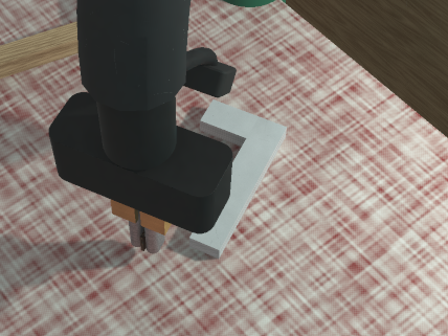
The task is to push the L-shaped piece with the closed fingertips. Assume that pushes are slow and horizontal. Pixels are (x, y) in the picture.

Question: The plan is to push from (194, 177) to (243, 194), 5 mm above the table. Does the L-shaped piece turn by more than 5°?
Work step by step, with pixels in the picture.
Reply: In the picture, it goes mostly right.
The center of mass is at (237, 169).
The push's line passes below the center of mass.
Pushing right, below the center of mass, turns it counterclockwise.
Answer: Yes
